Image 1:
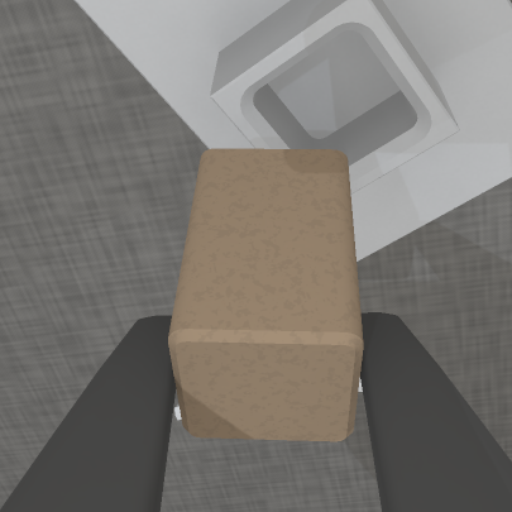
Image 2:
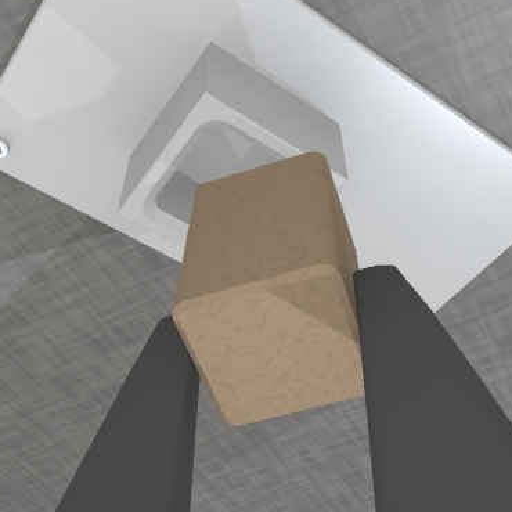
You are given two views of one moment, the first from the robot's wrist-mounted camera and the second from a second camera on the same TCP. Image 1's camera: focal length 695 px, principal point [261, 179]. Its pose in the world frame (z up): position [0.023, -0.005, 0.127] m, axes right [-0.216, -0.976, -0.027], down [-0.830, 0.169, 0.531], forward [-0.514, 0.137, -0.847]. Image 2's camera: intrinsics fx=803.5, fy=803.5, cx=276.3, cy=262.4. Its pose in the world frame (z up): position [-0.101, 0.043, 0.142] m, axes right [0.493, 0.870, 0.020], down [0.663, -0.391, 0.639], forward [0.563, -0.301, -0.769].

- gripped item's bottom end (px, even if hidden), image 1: [274, 200]
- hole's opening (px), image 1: [336, 114]
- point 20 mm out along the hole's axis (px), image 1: [345, 177]
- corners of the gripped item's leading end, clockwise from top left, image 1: [206, 149], [341, 150], [335, 246], [215, 244]
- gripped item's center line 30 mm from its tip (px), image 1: [267, 370]
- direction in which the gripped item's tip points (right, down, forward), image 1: [0.04, -0.64, 0.77]
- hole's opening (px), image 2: [231, 198]
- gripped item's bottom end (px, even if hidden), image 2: [277, 222]
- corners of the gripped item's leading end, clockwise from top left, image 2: [199, 187], [318, 152], [352, 255], [240, 286]
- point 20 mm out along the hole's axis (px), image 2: [228, 269]
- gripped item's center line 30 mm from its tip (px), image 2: [277, 338]
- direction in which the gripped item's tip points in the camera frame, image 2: [0.00, -0.53, 0.85]
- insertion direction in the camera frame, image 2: [-0.02, -0.64, 0.77]
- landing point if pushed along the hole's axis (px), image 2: [275, 160]
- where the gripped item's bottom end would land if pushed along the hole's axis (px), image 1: [275, 141]
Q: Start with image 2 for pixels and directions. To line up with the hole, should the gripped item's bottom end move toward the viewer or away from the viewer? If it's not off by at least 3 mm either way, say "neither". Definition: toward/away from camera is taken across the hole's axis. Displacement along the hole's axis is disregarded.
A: away
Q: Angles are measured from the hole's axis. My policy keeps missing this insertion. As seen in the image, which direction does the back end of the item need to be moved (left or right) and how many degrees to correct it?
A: Right, 2 degrees
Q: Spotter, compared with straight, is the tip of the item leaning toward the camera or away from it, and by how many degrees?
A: Away from the camera, 8°
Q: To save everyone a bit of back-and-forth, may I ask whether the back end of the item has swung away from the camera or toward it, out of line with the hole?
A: Toward
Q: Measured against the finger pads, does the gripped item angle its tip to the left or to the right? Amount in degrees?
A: left, 3 degrees
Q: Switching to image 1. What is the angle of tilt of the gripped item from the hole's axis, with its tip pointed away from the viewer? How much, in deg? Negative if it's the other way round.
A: -8
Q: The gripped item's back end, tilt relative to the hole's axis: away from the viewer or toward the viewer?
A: away
